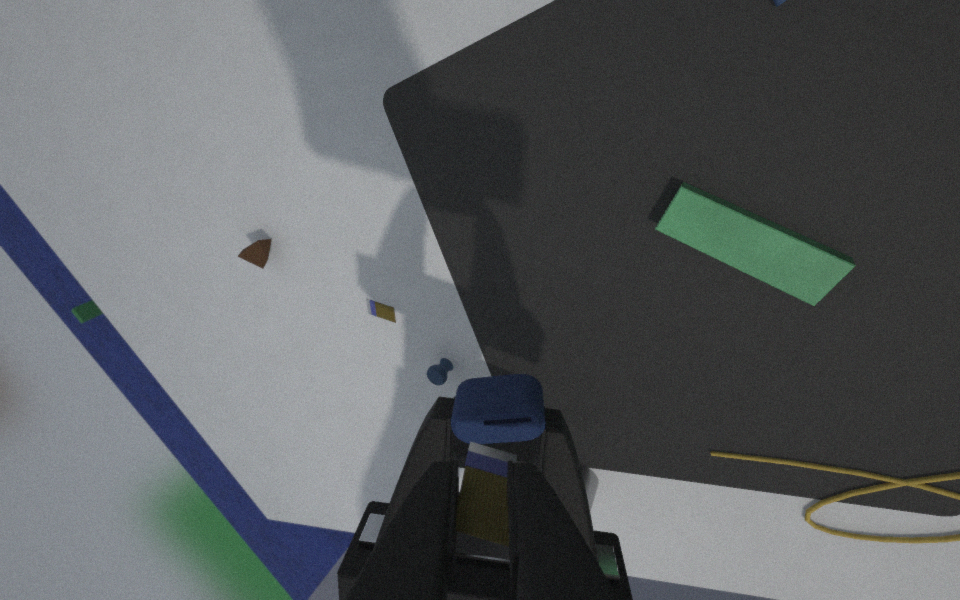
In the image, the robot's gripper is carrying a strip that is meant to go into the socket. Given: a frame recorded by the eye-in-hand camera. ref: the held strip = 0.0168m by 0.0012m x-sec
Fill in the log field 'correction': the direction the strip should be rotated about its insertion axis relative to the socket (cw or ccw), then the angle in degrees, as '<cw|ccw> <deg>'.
ccw 24.4
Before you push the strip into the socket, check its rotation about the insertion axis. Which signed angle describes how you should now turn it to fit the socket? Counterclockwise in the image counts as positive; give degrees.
+24.4°
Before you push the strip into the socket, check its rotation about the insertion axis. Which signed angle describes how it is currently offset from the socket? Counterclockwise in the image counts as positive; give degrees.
-24.4°
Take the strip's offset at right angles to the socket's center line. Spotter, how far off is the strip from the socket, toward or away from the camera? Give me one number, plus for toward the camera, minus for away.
-2 mm
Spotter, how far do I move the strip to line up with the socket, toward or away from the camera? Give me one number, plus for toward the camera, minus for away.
+2 mm
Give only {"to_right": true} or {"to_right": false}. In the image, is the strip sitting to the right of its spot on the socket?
{"to_right": false}
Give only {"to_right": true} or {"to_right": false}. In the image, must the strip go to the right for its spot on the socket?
{"to_right": true}
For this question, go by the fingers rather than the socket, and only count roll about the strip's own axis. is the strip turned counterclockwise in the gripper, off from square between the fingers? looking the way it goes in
no
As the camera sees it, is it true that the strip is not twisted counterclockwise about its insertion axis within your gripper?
Yes
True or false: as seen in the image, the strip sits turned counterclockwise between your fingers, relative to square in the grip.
False
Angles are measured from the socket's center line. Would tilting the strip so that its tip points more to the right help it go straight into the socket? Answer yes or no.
no
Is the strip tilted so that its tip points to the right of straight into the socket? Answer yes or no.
yes
